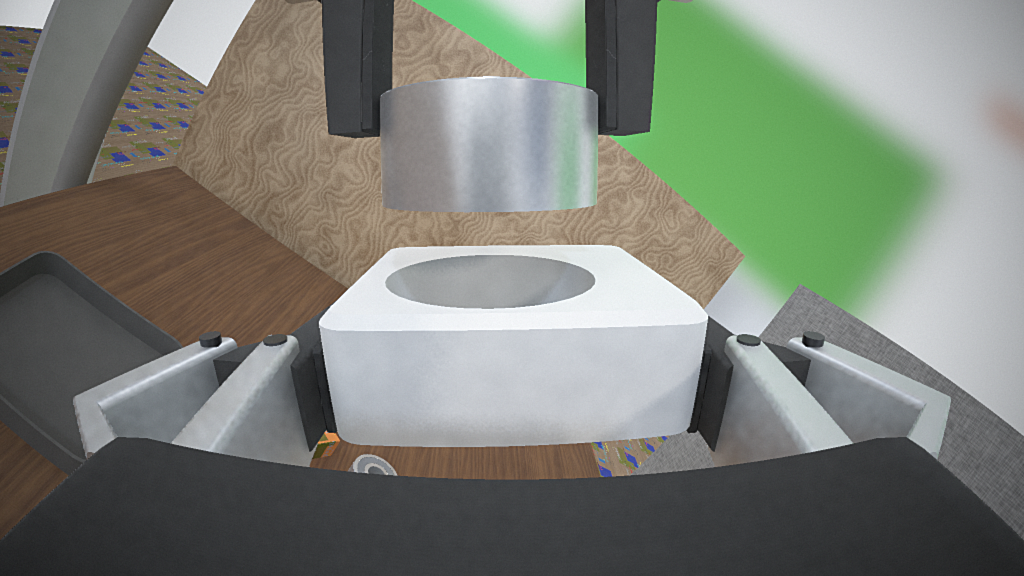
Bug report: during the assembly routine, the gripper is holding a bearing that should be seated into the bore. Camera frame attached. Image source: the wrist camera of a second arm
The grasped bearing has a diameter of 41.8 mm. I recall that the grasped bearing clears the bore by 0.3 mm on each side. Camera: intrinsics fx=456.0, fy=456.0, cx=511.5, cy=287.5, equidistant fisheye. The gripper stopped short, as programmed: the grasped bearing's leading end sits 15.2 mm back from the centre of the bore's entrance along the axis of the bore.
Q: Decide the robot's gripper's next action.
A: It's lined up and straight, so guide it straight in.
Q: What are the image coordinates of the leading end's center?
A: [489, 200]
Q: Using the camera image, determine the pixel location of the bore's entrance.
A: [490, 275]
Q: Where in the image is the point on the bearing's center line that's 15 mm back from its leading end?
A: [489, 124]
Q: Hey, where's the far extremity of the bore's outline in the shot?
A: [490, 254]
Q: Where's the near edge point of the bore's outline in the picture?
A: [490, 308]
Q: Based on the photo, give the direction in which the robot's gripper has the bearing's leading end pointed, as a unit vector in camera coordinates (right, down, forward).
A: [0.00, 0.96, 0.27]
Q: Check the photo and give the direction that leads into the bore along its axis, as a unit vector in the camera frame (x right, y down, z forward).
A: [0.00, 0.96, 0.27]
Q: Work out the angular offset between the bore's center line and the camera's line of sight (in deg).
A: 76
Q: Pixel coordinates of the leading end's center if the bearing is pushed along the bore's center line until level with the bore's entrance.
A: [490, 275]
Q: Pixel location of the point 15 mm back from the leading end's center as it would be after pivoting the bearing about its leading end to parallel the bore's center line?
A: [489, 124]
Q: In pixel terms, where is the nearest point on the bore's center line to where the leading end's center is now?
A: [489, 200]
